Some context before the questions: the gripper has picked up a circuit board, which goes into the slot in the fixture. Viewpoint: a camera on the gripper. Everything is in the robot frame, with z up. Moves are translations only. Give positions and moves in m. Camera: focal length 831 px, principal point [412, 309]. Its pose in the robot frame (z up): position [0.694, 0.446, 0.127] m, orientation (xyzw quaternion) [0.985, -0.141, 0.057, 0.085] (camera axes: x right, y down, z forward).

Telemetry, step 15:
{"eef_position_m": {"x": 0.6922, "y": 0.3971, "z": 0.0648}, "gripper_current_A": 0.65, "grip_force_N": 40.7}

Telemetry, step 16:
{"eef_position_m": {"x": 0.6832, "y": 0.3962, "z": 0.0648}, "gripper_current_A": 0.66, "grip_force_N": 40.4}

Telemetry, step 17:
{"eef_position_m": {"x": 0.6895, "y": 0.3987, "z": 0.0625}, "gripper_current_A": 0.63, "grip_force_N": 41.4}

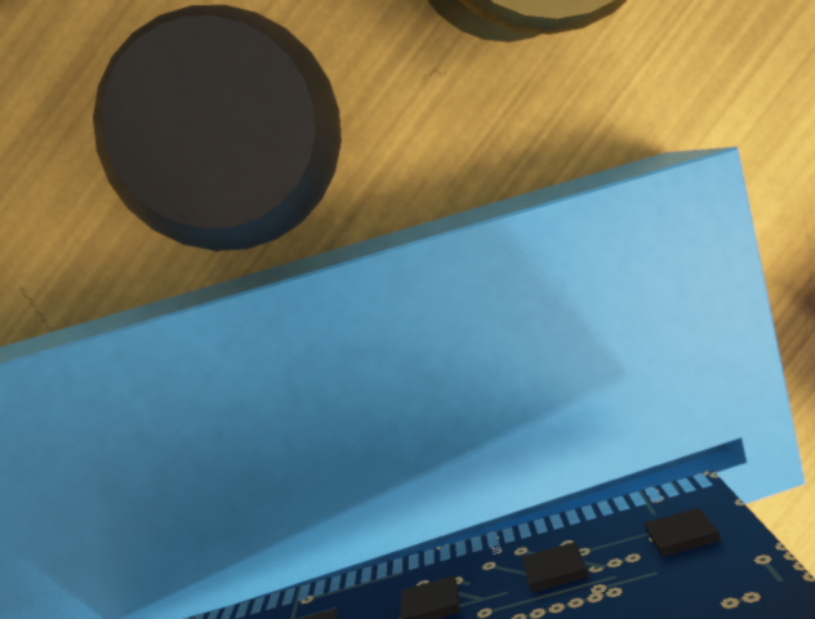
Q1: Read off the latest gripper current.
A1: 0.63 A
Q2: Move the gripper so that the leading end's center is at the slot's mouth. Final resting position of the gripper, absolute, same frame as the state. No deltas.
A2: {"x": 0.6988, "y": 0.3946, "z": 0.0543}
